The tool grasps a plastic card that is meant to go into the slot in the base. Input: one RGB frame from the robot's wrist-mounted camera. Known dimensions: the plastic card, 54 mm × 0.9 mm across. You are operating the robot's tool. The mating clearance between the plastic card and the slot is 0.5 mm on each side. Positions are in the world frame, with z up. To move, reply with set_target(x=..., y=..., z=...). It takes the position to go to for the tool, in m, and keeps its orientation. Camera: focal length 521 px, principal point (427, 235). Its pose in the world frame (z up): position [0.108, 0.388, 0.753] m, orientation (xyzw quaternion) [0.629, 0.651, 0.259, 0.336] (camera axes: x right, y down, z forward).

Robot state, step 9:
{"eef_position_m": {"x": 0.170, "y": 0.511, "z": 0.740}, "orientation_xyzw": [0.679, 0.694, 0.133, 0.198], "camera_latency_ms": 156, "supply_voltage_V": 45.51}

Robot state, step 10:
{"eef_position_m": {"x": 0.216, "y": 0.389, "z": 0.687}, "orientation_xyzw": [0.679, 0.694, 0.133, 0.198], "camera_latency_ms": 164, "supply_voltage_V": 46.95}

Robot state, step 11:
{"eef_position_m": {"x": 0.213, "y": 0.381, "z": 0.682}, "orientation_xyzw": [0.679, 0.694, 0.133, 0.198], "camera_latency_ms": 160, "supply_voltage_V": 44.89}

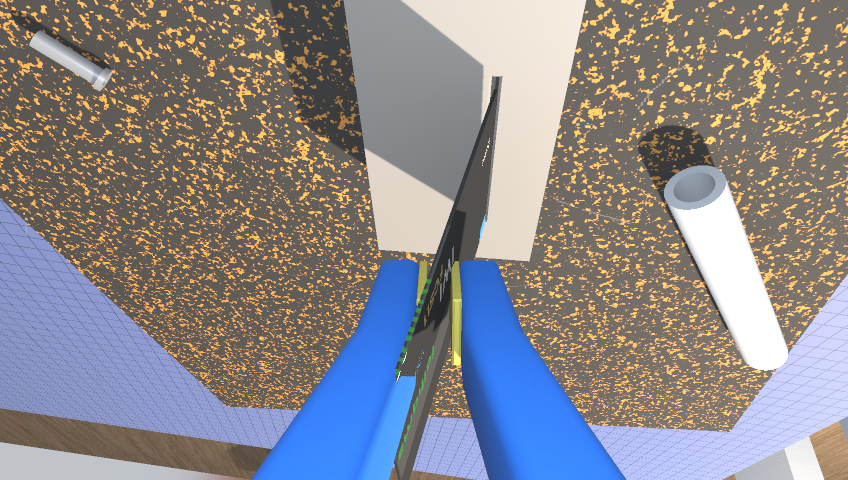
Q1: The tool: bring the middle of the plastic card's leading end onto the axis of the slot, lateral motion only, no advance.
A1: set_target(x=0.213, y=0.381, z=0.682)
